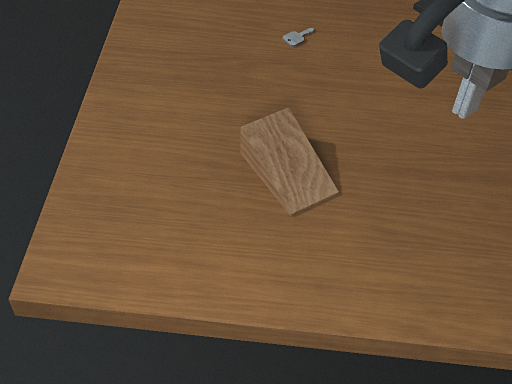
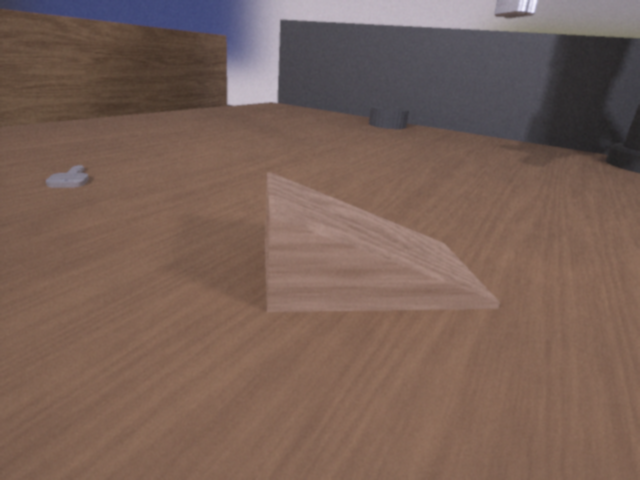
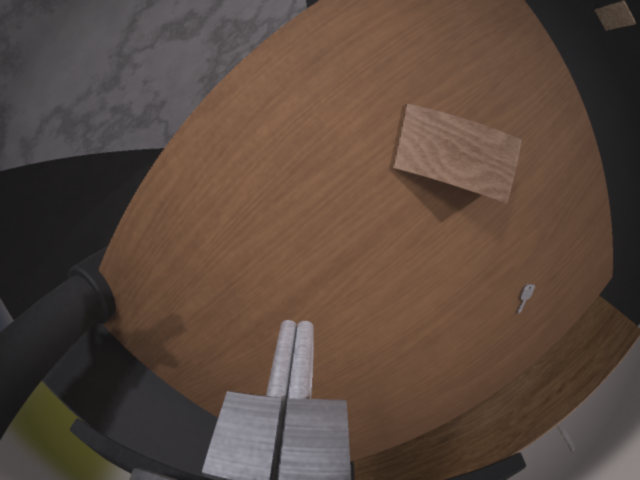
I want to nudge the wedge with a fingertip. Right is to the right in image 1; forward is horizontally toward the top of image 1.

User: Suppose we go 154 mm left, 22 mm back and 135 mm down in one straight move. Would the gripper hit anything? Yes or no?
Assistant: Yes
